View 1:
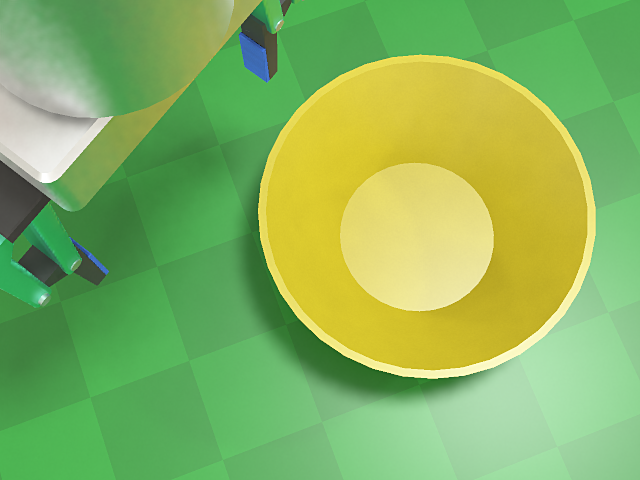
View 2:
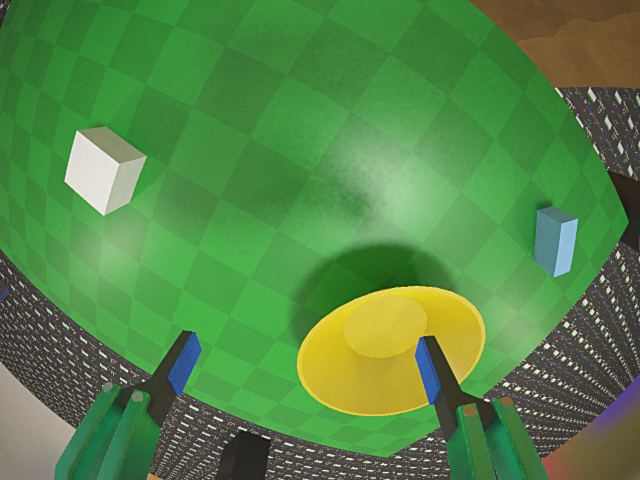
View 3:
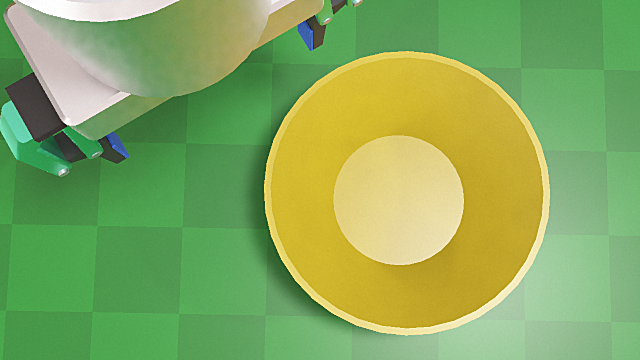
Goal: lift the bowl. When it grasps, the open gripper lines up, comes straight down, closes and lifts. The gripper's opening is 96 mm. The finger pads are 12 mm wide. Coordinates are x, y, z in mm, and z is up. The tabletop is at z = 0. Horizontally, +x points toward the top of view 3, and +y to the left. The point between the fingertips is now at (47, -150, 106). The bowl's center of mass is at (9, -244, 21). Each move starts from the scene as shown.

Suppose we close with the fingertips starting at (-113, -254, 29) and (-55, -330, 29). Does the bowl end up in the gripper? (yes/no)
no

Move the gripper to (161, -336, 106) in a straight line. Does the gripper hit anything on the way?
No

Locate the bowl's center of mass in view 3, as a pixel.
(401, 196)
